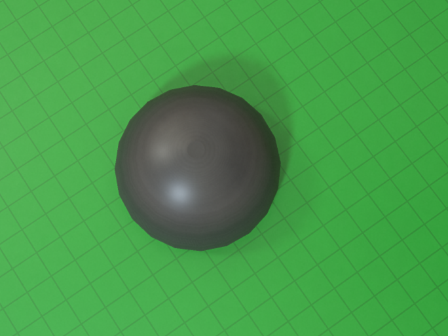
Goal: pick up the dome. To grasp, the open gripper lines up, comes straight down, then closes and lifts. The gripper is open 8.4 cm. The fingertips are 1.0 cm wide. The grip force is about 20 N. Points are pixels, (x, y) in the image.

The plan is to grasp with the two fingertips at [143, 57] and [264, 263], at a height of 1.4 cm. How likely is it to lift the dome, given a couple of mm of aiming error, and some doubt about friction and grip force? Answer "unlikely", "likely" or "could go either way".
could go either way
